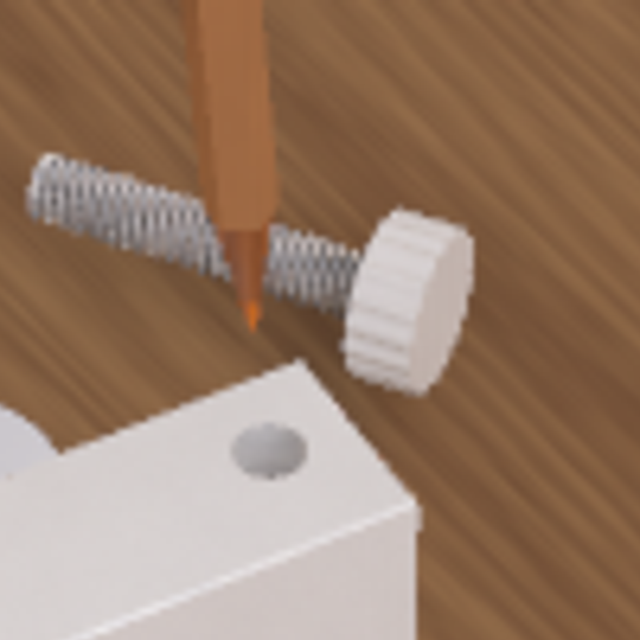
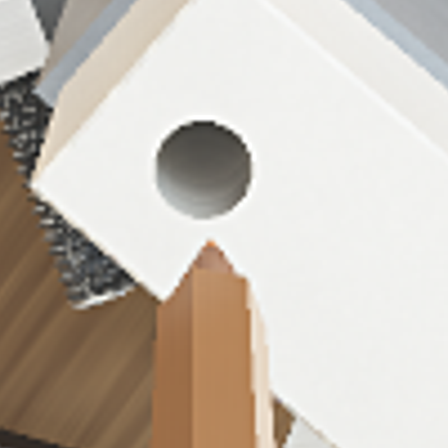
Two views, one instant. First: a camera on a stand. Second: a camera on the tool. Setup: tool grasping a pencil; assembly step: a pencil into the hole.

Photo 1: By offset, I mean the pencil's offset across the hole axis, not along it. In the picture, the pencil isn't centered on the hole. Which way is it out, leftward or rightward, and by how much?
Leftward, 1.6 mm

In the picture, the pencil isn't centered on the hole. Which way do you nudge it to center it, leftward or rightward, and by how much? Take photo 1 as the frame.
Rightward, 1.6 mm

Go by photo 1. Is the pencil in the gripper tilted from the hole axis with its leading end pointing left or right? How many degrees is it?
3.7 deg right

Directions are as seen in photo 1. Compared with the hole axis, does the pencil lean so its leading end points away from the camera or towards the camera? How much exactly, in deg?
0.6 deg towards

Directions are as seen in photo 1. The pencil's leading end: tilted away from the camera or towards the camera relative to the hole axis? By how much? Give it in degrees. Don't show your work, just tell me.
0.6 deg towards
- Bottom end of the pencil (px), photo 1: (253, 326)
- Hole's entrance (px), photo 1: (269, 451)
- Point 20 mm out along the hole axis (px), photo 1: (268, 305)
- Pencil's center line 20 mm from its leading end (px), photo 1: (237, 171)
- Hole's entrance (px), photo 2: (203, 169)
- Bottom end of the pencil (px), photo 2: (210, 243)
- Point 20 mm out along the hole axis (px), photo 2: (200, 234)
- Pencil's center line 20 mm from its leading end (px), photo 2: (212, 342)
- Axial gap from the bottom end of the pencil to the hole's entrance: 1.74 cm
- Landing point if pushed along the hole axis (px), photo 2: (212, 186)
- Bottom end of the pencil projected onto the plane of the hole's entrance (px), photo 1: (254, 452)

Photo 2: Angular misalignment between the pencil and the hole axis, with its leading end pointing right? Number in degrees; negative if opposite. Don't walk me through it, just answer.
-0.7
